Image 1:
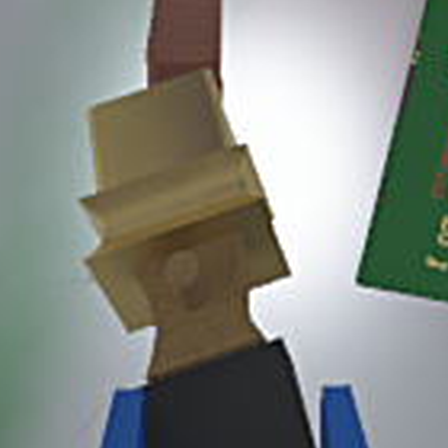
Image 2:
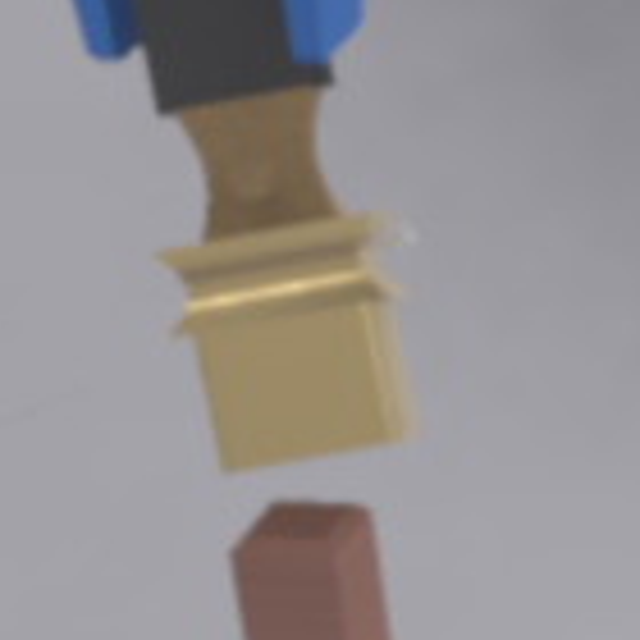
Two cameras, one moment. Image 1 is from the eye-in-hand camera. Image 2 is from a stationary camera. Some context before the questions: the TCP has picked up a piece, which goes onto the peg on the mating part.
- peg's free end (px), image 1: [184, 88]
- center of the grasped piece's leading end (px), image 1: [164, 125]
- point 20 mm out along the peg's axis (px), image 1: [180, 157]
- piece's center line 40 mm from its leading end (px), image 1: [213, 370]
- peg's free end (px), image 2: [299, 519]
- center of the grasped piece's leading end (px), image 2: [322, 454]
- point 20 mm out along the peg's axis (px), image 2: [274, 359]
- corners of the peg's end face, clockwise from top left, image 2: [273, 499], [354, 503], [325, 539], [243, 536]
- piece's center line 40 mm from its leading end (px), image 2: [248, 106]
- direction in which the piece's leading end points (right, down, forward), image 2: [0.18, 0.96, 0.21]
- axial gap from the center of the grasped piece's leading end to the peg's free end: 7.3 mm
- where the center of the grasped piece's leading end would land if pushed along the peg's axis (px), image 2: [331, 511]
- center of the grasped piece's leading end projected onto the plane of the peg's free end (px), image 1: [167, 102]

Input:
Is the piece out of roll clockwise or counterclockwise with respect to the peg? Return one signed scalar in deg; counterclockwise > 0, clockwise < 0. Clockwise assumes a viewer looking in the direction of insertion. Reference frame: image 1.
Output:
+15

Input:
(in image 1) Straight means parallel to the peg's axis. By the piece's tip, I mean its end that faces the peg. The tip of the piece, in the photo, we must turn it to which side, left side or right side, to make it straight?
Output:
right

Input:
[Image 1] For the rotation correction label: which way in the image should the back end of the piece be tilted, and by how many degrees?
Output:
Left, 13°

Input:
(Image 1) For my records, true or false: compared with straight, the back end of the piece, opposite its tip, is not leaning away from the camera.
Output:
False

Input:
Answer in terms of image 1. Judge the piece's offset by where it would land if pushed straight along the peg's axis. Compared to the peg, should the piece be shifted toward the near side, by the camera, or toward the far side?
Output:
Toward the near side, 2.9 mm.

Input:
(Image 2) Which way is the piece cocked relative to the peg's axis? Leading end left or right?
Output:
right

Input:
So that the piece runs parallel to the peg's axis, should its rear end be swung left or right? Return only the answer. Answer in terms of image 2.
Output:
right

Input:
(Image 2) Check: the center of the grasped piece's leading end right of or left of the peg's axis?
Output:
right

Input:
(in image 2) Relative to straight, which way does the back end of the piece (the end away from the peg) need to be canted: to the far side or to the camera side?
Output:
Camera side
